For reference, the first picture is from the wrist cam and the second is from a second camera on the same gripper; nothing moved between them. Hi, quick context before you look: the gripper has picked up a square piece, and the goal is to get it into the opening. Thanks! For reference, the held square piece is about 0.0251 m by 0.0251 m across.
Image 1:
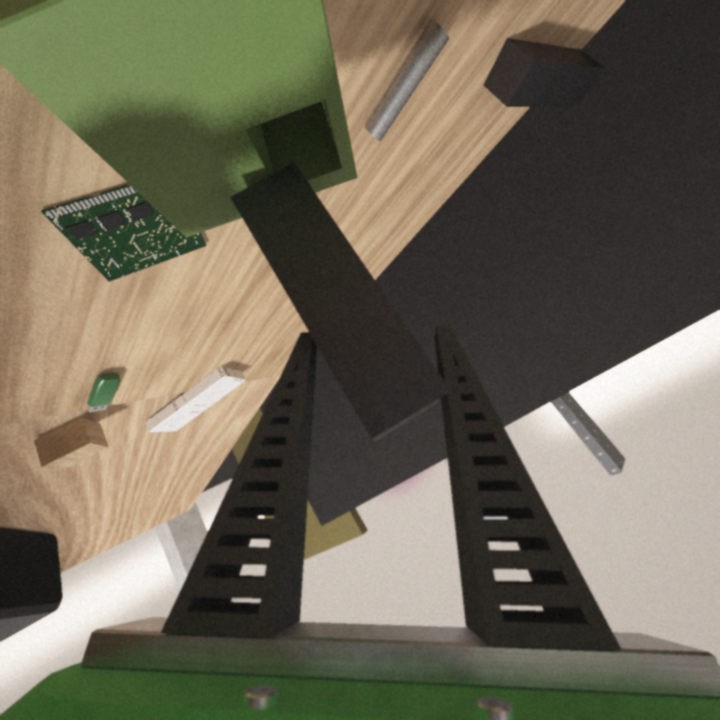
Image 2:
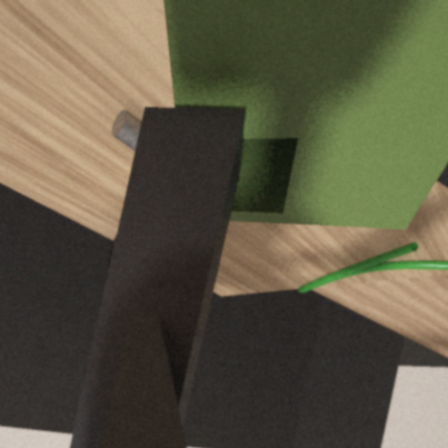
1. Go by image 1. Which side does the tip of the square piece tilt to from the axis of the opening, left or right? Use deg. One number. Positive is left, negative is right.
+16
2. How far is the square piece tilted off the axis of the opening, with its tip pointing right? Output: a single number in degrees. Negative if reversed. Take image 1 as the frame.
-16
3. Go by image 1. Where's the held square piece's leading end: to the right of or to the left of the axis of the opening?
Left
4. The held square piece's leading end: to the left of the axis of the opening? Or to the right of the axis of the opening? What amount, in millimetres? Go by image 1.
13 mm left
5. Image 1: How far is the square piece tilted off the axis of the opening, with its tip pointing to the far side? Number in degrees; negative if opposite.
+1
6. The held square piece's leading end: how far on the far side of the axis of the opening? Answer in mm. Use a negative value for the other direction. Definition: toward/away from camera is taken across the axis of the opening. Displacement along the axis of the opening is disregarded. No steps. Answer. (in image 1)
+16
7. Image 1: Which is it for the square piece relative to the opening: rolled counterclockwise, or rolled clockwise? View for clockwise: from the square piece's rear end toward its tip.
Clockwise
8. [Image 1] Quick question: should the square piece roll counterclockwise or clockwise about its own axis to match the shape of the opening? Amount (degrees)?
3 degrees counterclockwise
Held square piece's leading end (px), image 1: (274, 204)
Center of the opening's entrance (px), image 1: (298, 150)
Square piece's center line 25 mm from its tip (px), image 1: (305, 254)
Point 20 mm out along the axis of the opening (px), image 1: (311, 198)
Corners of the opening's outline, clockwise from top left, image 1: (244, 129), (325, 99), (342, 168), (277, 191)
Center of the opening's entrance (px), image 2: (245, 179)
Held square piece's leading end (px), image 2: (196, 144)
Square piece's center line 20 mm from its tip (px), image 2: (180, 215)
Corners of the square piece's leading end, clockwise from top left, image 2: (144, 106), (245, 109), (239, 176), (159, 170)
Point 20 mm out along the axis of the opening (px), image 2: (233, 231)
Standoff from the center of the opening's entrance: 5 mm
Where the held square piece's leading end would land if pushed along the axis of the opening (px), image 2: (200, 131)
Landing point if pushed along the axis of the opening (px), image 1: (271, 194)
